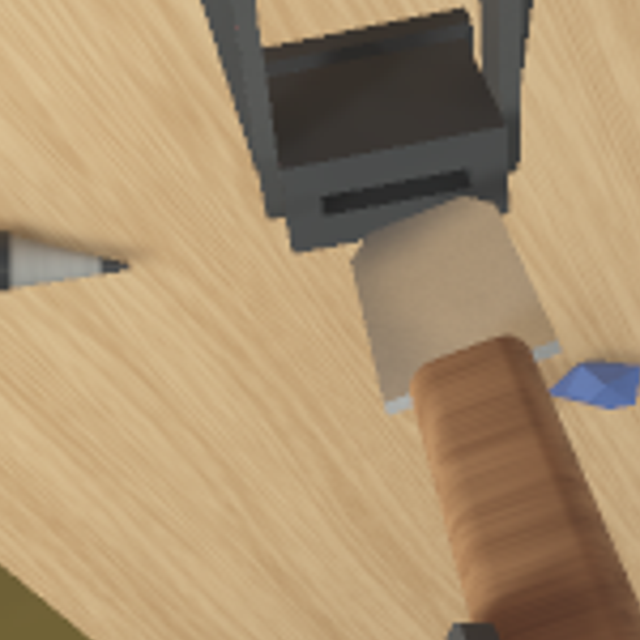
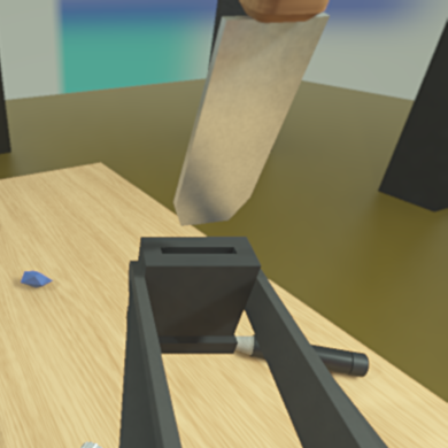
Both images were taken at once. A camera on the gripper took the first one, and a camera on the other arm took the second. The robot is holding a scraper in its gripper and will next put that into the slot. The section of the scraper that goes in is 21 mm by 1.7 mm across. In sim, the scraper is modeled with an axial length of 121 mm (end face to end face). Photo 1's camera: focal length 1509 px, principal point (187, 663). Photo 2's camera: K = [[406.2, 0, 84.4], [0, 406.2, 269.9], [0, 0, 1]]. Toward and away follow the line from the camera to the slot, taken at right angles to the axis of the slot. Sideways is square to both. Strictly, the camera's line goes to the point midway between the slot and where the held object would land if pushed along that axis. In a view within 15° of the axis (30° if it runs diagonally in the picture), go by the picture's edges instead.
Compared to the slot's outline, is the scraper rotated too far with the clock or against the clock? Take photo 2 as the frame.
against
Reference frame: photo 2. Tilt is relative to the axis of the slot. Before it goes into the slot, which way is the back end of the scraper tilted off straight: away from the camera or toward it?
The back end is tilted 7° toward the camera.
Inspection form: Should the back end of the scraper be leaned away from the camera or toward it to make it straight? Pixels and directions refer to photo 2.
The back end should be leaned 7° away from the camera.
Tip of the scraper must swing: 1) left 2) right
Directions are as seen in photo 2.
2
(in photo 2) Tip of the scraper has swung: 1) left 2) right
1
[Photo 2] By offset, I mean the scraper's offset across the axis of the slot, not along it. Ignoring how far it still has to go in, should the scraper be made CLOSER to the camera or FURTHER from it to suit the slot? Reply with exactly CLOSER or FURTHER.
FURTHER
